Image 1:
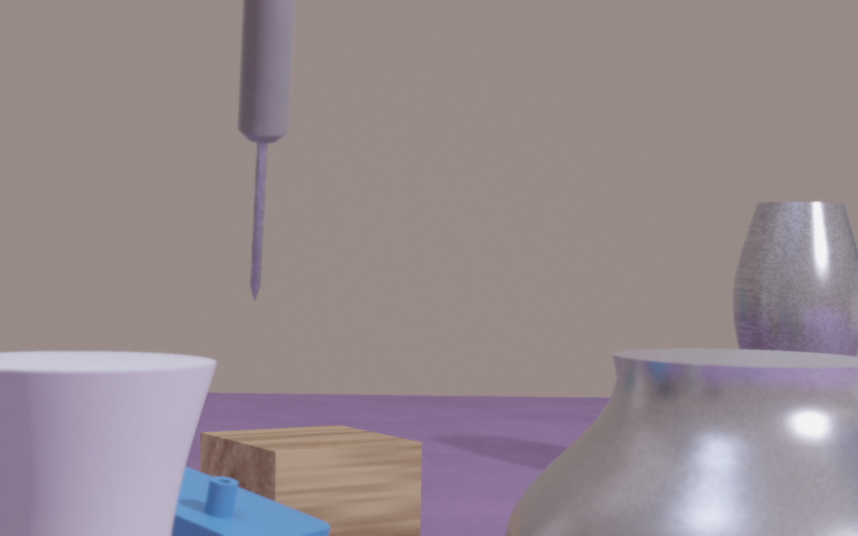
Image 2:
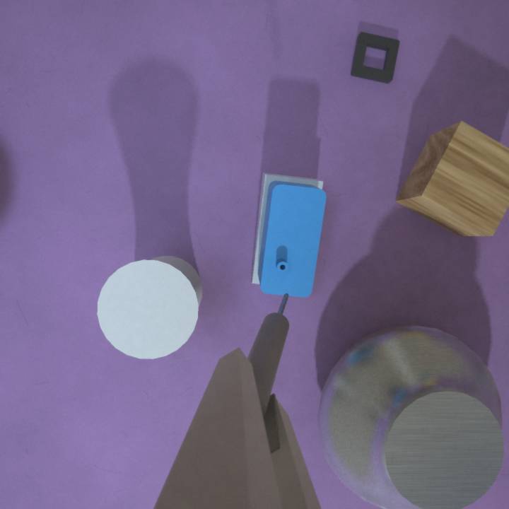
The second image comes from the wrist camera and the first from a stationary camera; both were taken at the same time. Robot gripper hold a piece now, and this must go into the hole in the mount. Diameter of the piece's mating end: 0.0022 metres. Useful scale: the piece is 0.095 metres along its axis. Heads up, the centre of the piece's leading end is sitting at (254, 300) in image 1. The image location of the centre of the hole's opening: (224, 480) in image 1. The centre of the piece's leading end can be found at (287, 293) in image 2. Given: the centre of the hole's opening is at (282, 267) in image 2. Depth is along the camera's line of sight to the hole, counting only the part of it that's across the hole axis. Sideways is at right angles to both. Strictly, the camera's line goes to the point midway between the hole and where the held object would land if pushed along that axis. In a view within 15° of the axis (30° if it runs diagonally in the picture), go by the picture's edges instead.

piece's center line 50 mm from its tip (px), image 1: (265, 66)
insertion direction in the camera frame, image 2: [-0.05, -0.23, 0.97]
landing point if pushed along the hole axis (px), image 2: (278, 270)
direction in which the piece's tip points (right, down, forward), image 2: [0.18, -0.24, 0.95]
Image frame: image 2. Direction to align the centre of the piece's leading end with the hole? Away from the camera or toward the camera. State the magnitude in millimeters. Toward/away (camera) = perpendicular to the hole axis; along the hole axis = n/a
toward, 0.5 mm
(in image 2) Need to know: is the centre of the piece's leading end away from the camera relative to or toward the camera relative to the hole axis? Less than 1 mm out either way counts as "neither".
neither
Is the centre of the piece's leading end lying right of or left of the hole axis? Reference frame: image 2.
left
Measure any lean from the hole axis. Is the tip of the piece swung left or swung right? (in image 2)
It's swung right.
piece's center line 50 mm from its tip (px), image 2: (270, 339)
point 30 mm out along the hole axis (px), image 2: (289, 283)
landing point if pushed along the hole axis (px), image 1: (223, 484)
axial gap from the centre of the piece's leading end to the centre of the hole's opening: 40.5 mm
